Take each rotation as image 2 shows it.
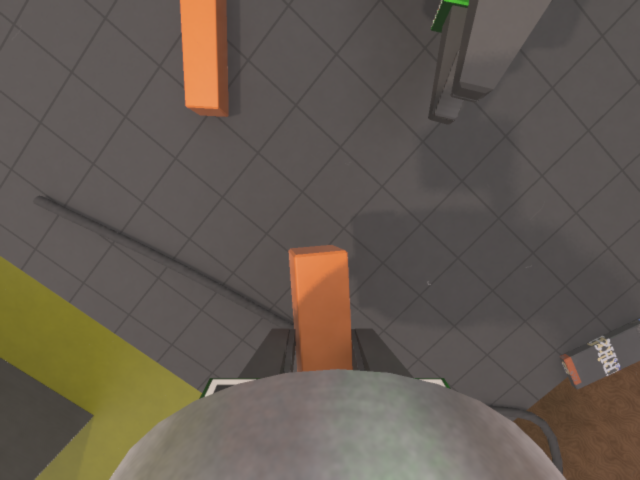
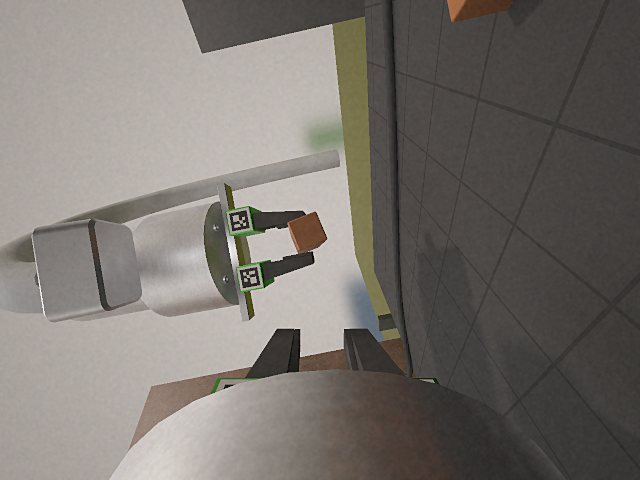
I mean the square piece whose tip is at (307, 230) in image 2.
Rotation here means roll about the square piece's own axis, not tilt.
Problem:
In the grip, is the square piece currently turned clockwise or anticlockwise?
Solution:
anticlockwise

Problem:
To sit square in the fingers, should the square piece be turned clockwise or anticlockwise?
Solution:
clockwise
